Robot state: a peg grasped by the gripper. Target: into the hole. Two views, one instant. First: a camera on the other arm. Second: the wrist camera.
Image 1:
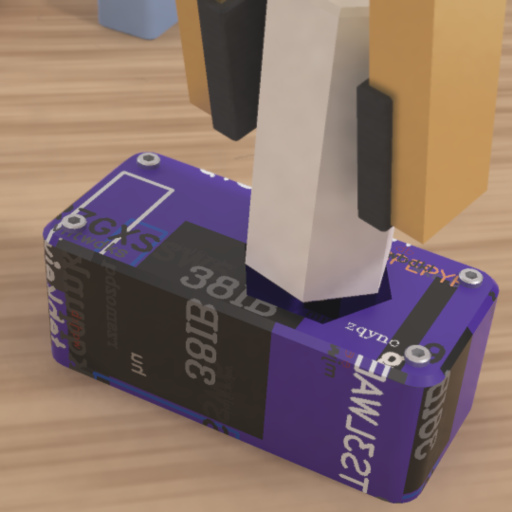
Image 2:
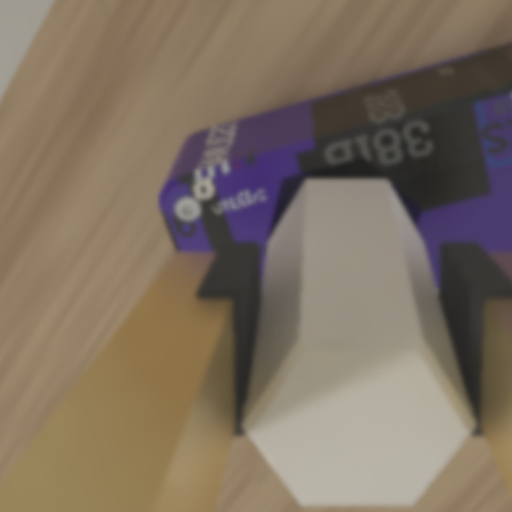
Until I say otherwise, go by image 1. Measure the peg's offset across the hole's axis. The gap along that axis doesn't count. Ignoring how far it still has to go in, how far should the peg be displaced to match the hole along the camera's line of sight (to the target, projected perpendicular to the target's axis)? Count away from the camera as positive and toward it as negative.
-0.9 mm
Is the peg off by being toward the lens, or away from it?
Away from the lens, 0.9 mm.
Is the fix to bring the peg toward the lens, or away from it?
Toward the lens, 0.9 mm.
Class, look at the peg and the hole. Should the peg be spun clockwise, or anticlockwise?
anticlockwise
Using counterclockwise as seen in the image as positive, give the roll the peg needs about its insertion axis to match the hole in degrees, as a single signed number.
15.9
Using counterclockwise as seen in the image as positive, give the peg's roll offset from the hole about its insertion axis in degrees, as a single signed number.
-15.9
